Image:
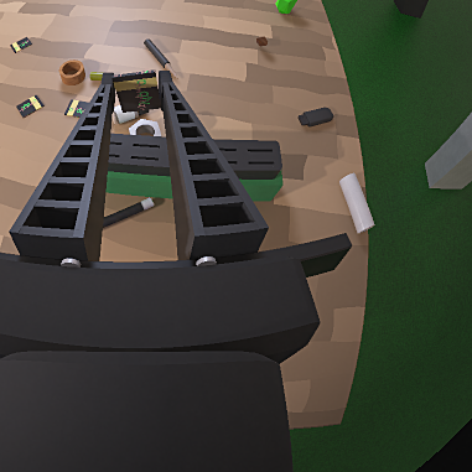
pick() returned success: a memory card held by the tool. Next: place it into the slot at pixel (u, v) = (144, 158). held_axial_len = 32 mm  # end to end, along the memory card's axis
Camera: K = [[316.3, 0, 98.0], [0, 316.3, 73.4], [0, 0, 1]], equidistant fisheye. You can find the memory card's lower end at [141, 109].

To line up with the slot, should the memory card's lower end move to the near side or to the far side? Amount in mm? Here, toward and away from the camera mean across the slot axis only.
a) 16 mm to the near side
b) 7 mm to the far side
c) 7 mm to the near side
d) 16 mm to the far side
d
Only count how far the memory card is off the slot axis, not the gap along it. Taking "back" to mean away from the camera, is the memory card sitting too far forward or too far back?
too far forward
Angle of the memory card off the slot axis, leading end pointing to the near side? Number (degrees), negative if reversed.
0
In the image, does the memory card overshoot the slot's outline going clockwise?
No.
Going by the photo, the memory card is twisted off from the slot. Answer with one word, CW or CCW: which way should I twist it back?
CW
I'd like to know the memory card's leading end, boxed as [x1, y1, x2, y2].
[122, 105, 161, 113]
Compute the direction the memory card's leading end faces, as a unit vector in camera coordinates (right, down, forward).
[0.24, 0.69, 0.68]
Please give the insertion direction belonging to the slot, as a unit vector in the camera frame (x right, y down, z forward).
[0.15, 0.70, 0.70]
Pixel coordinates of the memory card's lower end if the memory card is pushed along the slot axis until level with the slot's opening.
[146, 174]
